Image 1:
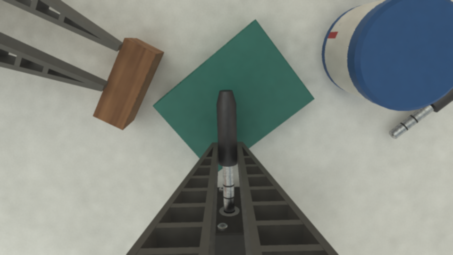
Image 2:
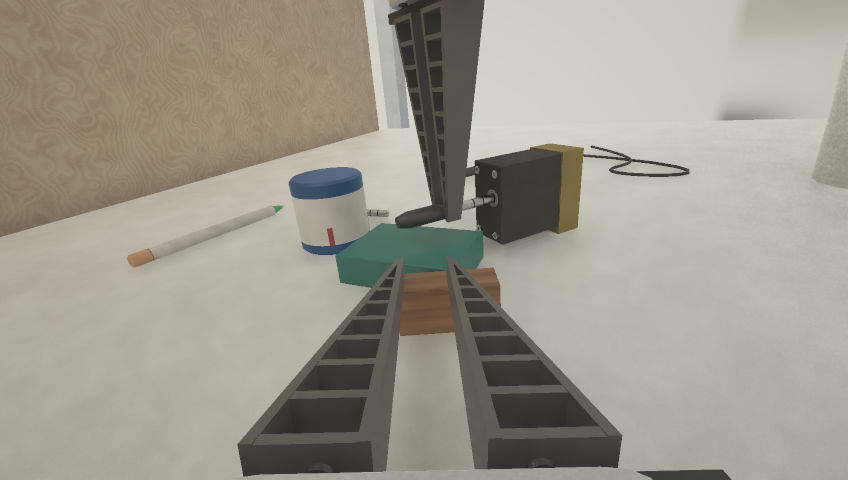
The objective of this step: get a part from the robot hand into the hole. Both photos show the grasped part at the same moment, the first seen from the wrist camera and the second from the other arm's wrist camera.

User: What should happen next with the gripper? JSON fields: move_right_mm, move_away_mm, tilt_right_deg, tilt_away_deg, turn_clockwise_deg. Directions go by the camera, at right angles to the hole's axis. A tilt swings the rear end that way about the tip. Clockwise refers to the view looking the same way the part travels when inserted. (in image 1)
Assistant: {"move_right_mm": 0.0, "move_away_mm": 0.0, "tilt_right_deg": 0, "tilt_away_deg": 0, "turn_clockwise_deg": 0}

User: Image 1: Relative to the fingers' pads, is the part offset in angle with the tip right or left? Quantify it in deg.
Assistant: 0°
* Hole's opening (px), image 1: (229, 210)
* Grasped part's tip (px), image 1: (229, 210)
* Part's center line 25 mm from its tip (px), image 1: (228, 171)
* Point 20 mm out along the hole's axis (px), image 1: (228, 179)
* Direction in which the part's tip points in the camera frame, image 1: [0.03, 0.96, 0.27]
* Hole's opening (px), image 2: (492, 198)
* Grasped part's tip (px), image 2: (492, 198)
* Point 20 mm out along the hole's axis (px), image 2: (468, 204)
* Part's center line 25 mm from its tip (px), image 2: (461, 206)
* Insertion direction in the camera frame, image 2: [0.87, -0.25, 0.42]
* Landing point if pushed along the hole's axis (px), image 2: (492, 198)
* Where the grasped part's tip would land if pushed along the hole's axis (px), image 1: (229, 210)
